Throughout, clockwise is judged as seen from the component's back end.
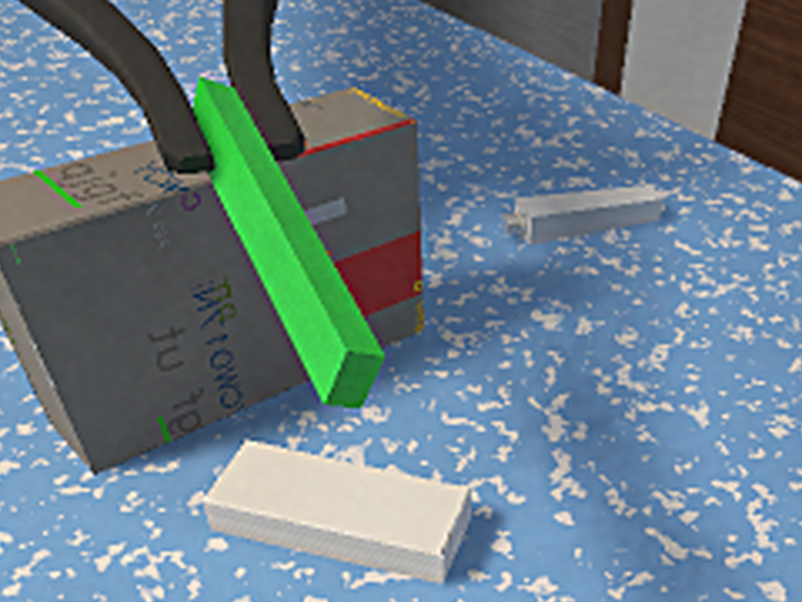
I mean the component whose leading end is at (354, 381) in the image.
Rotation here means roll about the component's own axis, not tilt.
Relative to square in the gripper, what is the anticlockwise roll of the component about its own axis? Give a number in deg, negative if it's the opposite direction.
25
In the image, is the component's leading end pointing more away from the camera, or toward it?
Toward
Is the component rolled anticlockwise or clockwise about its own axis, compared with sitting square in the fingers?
Anticlockwise
